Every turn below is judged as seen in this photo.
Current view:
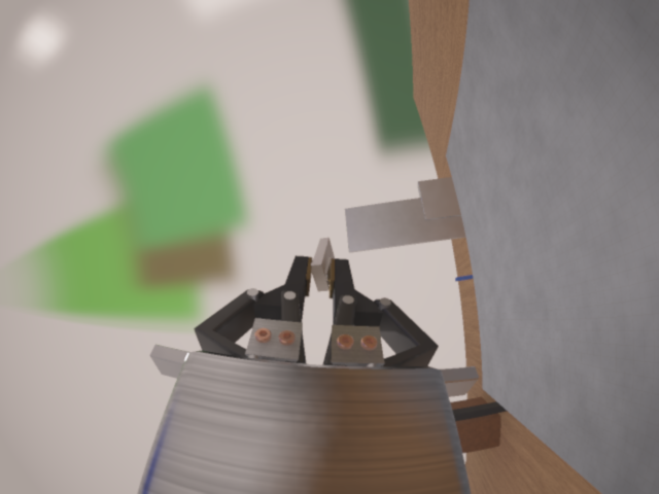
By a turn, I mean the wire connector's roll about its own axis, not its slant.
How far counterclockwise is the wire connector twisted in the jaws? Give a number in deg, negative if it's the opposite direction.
18
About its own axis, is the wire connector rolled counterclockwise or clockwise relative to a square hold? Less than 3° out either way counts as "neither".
Counterclockwise
